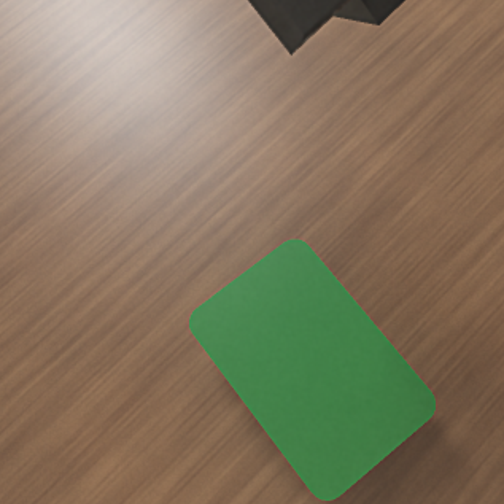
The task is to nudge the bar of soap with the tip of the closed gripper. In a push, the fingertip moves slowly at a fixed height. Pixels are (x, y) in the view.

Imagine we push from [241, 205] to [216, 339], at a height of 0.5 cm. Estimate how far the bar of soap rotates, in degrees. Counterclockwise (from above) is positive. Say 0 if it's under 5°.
25
